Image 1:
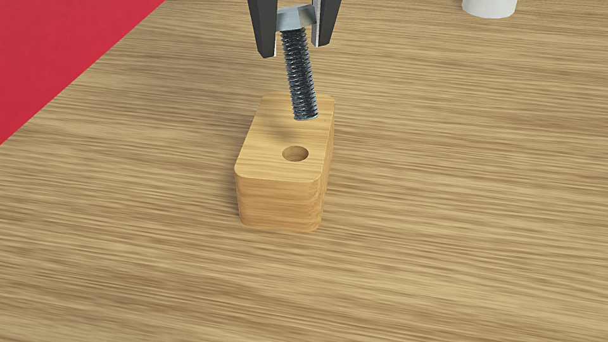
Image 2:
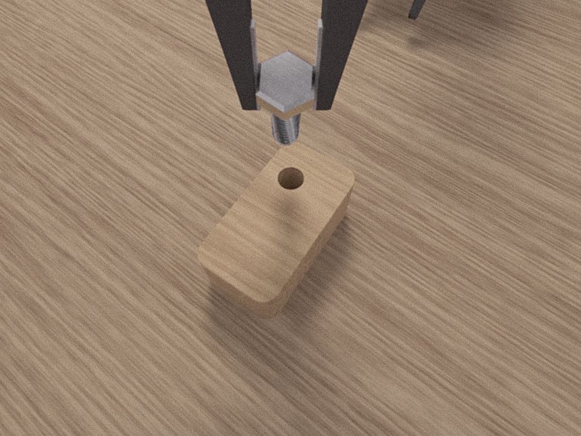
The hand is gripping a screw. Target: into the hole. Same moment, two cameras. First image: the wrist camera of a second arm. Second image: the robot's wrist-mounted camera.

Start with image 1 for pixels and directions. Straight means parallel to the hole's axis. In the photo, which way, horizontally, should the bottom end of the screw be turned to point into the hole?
Left

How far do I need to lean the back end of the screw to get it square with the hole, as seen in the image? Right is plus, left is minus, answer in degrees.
8°

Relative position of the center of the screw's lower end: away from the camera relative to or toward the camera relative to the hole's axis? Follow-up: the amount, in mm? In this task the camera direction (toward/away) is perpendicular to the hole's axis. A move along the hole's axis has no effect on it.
toward, 5.9 mm

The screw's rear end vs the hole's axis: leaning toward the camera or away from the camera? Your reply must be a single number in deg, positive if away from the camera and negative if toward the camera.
17

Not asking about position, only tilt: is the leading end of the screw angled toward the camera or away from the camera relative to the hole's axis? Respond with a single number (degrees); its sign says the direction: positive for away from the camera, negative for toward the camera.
-17
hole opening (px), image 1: [295, 153]
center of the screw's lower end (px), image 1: [306, 117]
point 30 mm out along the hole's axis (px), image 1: [294, 101]
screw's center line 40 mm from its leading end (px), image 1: [292, 27]
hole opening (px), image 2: [290, 178]
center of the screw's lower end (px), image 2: [285, 133]
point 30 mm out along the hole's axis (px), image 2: [291, 139]
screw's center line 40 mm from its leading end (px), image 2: [285, 91]
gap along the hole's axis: 24.9 mm
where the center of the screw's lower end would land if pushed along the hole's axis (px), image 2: [285, 165]
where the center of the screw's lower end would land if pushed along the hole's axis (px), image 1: [306, 160]
